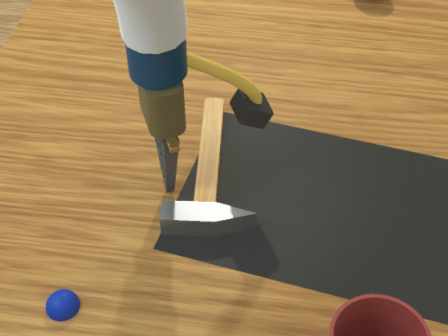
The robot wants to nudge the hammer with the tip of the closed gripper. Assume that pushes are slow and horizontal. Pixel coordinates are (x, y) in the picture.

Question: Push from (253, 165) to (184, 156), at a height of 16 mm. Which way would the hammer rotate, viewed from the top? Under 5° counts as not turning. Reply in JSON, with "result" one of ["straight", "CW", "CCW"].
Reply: {"result": "CCW"}
